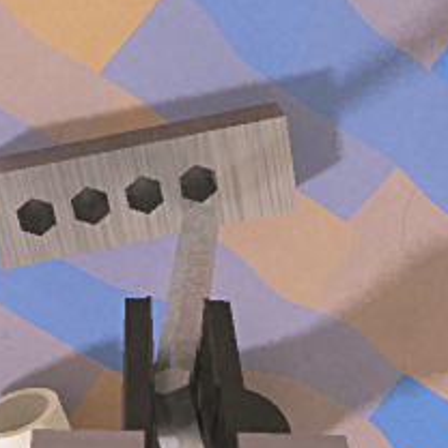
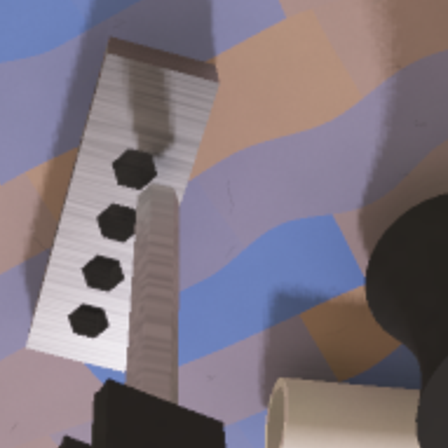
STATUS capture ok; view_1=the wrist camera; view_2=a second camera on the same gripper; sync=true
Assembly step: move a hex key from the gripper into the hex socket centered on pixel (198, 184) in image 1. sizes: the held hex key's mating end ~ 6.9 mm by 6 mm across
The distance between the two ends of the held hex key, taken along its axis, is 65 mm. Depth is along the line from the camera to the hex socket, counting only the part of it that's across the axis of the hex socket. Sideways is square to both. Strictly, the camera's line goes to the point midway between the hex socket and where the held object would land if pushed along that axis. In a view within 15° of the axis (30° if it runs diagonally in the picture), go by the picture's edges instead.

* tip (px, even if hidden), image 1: (201, 218)
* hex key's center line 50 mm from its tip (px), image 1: (179, 360)
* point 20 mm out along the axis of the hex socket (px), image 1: (214, 222)
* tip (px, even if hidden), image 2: (158, 198)
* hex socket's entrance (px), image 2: (134, 169)
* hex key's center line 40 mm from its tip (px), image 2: (151, 390)
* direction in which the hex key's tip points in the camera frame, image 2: [0.04, -0.52, 0.85]
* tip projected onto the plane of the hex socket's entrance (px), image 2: (158, 181)
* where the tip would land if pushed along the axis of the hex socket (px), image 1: (196, 206)

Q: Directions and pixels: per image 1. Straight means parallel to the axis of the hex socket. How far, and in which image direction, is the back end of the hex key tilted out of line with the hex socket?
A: 12° to the left

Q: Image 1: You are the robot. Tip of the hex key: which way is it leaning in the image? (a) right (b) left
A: a

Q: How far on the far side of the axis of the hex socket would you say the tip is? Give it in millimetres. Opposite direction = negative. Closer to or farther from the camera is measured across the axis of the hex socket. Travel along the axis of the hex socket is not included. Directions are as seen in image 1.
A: 4.0

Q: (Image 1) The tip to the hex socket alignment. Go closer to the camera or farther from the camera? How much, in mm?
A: closer, 4.0 mm

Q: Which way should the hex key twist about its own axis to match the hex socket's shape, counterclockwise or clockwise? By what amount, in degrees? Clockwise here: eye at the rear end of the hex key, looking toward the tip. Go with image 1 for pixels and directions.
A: clockwise, 2°

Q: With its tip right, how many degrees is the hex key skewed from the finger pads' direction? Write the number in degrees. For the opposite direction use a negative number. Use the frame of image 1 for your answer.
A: 7

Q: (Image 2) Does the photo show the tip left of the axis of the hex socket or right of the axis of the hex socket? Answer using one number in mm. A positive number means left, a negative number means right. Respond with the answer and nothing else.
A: -3.9

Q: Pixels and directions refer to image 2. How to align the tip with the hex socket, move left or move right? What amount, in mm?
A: left, 3.9 mm
